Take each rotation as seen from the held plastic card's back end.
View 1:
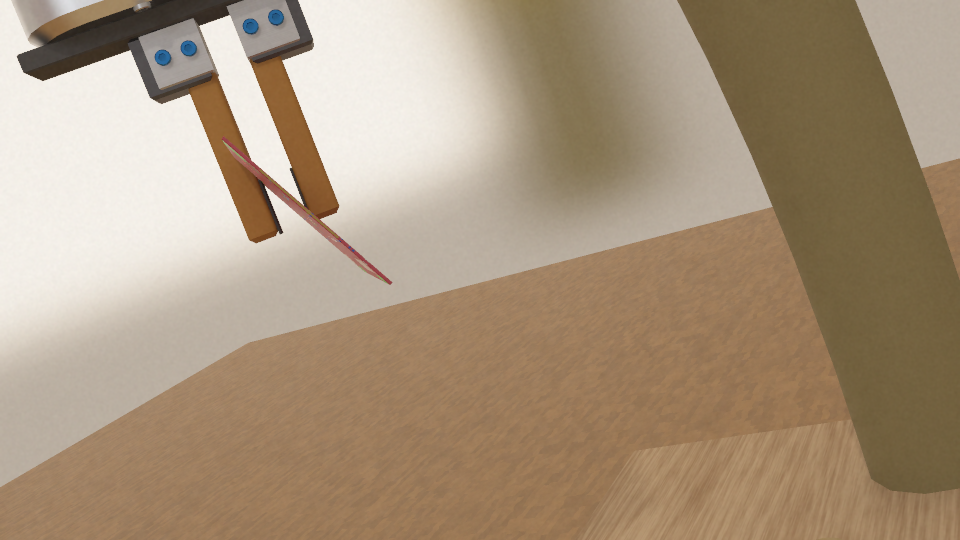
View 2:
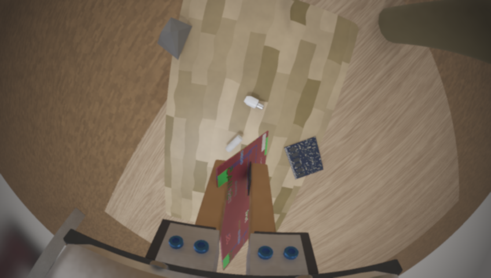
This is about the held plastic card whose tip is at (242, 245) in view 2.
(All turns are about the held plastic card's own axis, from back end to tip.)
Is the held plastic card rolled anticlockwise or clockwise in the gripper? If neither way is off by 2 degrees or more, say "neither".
Clockwise
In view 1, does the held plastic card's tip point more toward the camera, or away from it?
Toward
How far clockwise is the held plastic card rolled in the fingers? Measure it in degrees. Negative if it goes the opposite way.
28
